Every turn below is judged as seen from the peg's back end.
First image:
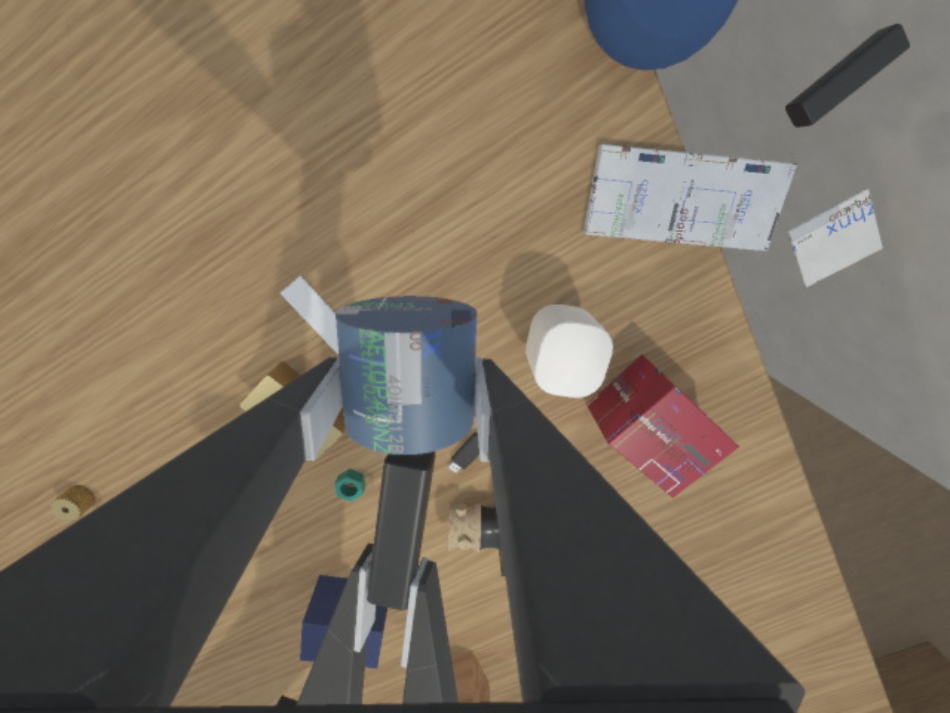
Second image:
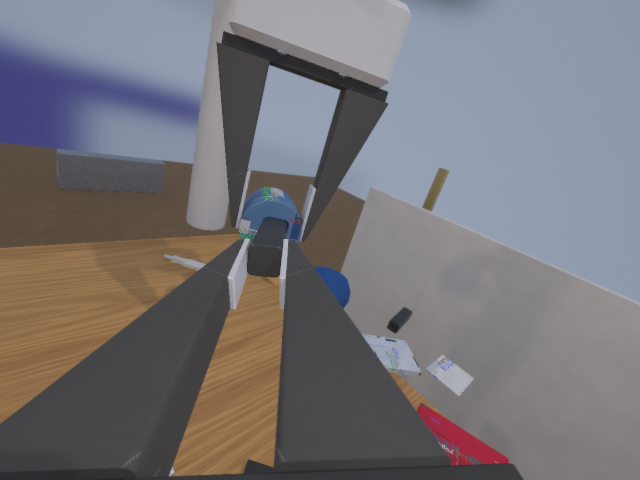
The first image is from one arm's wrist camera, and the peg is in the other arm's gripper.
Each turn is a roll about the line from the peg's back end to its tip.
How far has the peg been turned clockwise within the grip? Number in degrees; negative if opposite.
6
